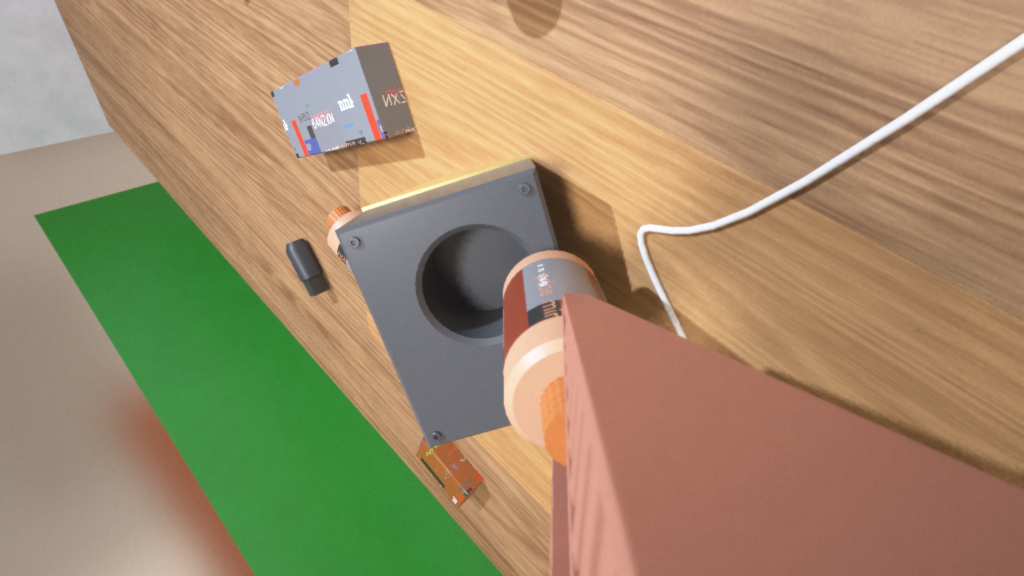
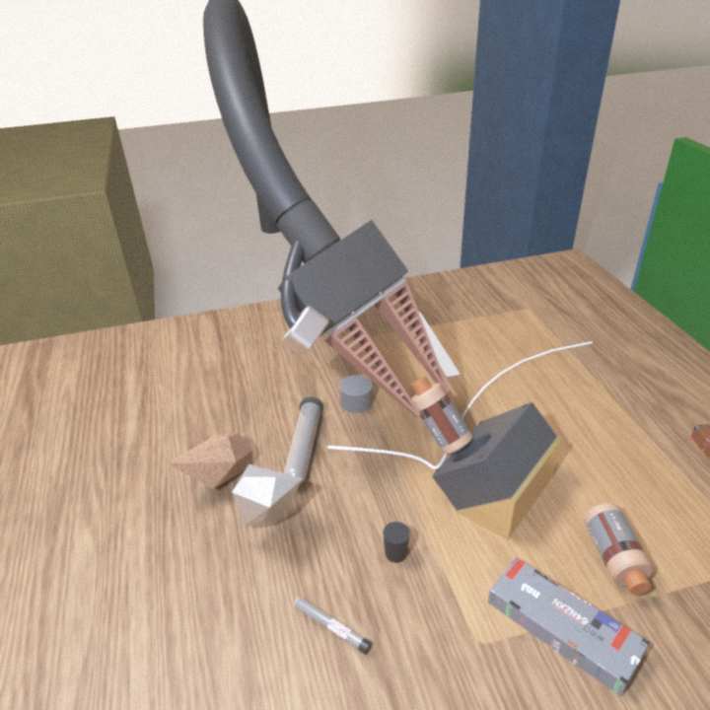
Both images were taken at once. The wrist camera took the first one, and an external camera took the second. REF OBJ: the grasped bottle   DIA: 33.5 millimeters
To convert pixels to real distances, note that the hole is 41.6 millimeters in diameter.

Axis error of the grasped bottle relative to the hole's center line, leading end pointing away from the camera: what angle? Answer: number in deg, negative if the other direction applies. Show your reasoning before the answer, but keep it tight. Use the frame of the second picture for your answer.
If it were straight, the grasped bottle would be seen about 76° from end-on
It's seen about 78° from end-on
Its rear end leans 78 - 76 = 2° away from the camera, so its leading end points towards the camera
Final answer: -2

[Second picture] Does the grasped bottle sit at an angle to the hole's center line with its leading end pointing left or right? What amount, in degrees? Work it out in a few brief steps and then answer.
Leading end at [459, 446]
50 mm back along its center line: [431, 402]
If it were straight, that would be at [428, 404]
The difference has a component of 3.6 px right
At about 1.04 px/mm, that's 3.6 / 1.04 = 3.5 mm
Its rear end leans asin(3.5 / 50) = 4° that way, so its leading end points left
Final answer: left, 4 degrees

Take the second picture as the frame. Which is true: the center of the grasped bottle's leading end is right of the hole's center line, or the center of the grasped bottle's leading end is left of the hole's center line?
left

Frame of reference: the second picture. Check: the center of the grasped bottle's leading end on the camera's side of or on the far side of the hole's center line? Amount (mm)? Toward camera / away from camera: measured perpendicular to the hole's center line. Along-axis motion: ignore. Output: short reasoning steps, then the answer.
The second picture: leading end at [459, 446], hole at [471, 447]
The first picture: leading end at [550, 293], hole at [479, 287]
Let g be the gap along the axis, d the offset away from the second picture's camera, and s the offset to the right in the second picture
s ≈ -8.5 mm
In the second picture it looks 7.2 mm out along the axis: 0.97 g + 0.26 d = 7.2
In the first picture it looks 24.7 mm across the axis (right is positive): 0.96 d - 0.27 s = 24.7
Solving: g = 1.2 mm, d = 23.3 mm
Final answer: far side, 23.3 mm
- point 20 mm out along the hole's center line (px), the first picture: [477, 308]
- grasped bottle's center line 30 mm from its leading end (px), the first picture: [559, 334]
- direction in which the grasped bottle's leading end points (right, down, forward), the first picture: [-0.02, -0.39, 0.92]
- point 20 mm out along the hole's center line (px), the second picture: [458, 429]
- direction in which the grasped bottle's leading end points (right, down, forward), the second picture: [0.53, 0.85, 0.00]
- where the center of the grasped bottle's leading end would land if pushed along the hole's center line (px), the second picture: [459, 447]
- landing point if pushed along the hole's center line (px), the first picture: [549, 292]

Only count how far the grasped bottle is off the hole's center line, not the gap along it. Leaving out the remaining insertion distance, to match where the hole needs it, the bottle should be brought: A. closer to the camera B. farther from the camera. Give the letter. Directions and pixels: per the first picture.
A

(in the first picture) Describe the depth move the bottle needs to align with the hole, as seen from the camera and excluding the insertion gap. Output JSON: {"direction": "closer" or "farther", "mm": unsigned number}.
{"direction": "closer", "mm": 3.6}
